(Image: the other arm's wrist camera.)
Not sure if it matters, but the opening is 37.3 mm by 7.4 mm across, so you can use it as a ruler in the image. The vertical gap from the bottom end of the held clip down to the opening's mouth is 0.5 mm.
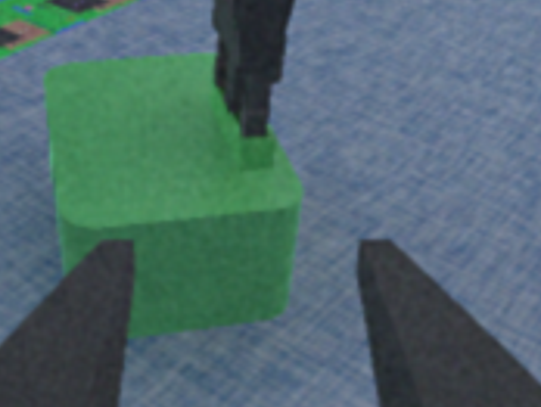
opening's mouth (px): (241, 106)
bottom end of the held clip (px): (238, 107)
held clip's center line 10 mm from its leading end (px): (241, 78)
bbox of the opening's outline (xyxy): [216, 77, 270, 139]
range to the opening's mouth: 25.5 cm
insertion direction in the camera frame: [-0.05, 0.75, 0.66]
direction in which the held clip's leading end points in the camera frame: [-0.08, 0.74, 0.66]
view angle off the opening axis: 60 degrees
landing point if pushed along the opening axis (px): (238, 109)
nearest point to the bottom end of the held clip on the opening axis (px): (241, 104)

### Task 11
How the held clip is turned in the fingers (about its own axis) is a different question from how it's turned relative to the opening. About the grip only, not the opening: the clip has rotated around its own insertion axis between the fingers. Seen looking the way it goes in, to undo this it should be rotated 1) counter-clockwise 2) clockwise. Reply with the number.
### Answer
2

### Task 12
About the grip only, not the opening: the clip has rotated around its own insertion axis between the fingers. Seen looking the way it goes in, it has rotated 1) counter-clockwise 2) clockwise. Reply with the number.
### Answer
1

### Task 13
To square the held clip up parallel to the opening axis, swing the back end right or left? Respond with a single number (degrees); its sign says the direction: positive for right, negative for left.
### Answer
-2

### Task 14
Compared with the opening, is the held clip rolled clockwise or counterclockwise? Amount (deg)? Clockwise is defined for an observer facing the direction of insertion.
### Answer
counterclockwise, 3 degrees

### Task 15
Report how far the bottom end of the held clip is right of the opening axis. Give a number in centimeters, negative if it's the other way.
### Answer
-0.1

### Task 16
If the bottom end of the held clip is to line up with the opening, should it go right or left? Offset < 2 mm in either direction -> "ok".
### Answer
ok
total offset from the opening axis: 0.2 cm
